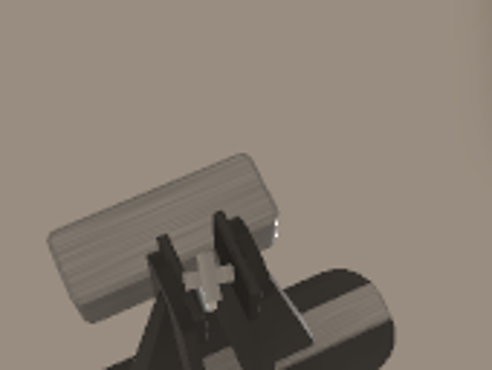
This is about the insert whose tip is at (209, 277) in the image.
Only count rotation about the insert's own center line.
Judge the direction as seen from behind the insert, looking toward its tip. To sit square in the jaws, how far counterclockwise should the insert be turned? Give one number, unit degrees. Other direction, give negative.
-13
